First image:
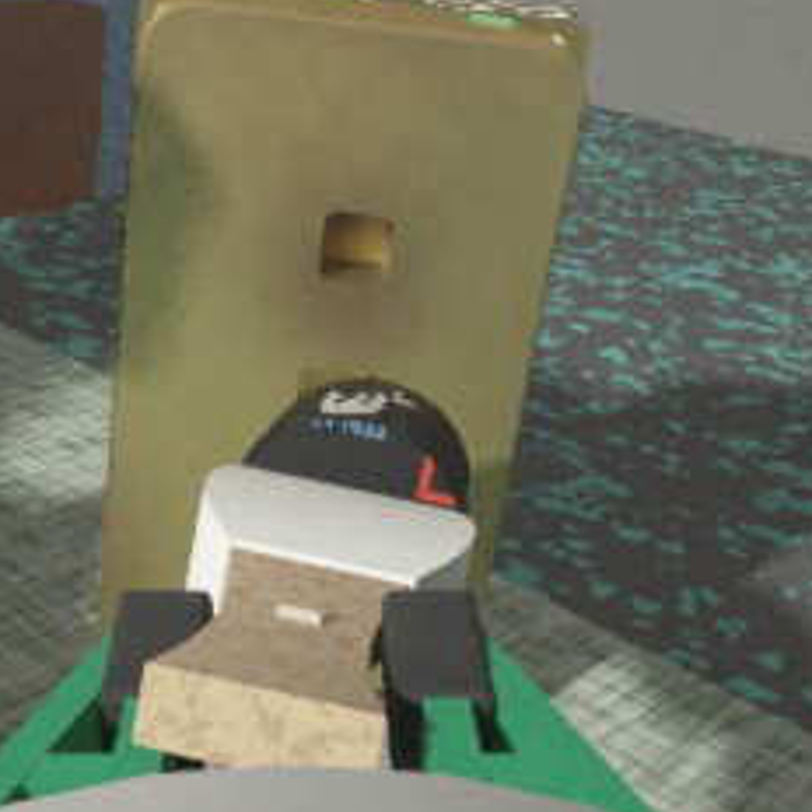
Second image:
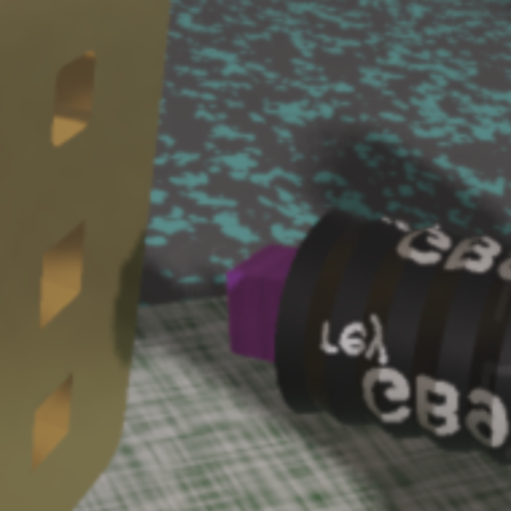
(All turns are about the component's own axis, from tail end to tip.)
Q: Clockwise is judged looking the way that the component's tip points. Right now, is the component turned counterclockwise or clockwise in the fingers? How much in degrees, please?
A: clockwise, 11.0°
